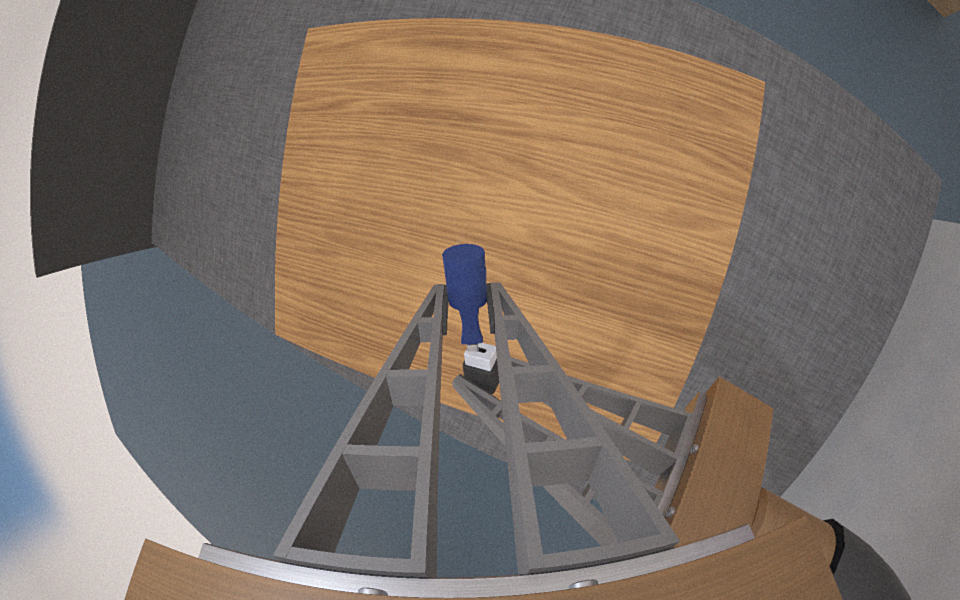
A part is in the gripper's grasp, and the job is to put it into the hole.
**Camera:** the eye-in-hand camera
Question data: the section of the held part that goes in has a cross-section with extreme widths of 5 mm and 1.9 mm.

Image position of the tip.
x=473, y=349
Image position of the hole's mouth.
x=480, y=349
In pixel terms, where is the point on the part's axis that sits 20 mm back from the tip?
x=469, y=315
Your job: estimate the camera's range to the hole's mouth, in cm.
17.0 cm
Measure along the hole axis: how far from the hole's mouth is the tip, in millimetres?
5.8 mm
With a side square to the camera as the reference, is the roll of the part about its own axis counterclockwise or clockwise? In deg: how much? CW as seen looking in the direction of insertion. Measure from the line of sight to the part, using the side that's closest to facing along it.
Hard to tell from this view: probably between 25.0° clockwise and 4.0° counterclockwise. A closer look or another angle would help.
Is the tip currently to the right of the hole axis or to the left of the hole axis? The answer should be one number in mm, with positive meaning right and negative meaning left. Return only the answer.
-3.2
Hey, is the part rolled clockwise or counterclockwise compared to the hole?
counterclockwise
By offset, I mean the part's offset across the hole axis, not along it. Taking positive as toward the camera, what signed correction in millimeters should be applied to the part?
-5.0 mm
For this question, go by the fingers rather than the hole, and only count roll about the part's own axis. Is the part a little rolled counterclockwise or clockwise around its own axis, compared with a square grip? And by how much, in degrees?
Hard to tell from this view: probably between 17.0° clockwise and 12.0° counterclockwise. A closer look or another angle would help.
